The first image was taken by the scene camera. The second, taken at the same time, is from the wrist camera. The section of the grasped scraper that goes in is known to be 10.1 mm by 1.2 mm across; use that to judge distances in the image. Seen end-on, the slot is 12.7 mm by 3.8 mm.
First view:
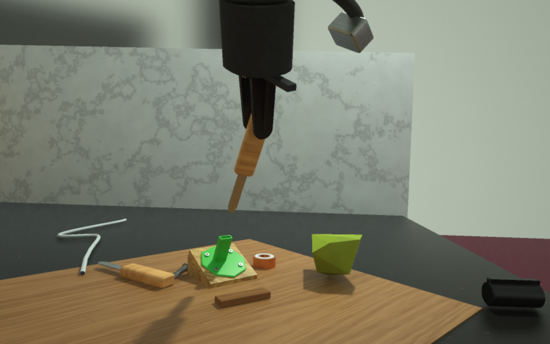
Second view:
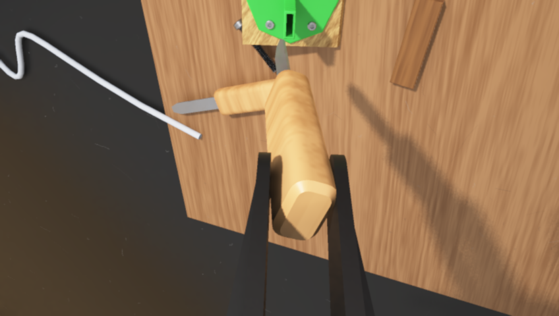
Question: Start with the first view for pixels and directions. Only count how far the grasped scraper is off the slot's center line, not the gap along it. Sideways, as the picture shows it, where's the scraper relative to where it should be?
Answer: Too far left
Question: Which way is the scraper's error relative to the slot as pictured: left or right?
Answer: Left
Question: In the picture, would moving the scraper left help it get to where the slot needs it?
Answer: No
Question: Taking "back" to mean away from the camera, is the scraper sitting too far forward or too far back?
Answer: too far back
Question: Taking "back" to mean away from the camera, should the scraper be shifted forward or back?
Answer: forward
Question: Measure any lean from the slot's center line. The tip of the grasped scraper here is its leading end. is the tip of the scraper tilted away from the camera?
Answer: yes
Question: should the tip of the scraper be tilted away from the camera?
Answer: no
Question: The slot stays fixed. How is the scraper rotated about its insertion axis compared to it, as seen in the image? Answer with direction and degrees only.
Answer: clockwise 19.7 degrees
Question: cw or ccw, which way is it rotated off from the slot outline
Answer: cw
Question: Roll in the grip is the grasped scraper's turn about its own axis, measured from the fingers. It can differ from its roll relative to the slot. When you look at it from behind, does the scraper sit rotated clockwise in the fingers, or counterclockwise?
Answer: clockwise
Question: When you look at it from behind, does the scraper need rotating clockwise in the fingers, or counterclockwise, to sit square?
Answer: counterclockwise
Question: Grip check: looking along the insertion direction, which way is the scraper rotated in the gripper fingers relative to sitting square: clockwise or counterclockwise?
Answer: Clockwise
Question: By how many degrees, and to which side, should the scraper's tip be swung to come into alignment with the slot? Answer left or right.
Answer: 2.0 degrees, right
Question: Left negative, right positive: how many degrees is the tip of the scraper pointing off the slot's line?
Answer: -2.0°
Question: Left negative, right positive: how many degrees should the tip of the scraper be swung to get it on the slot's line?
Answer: 2.0°
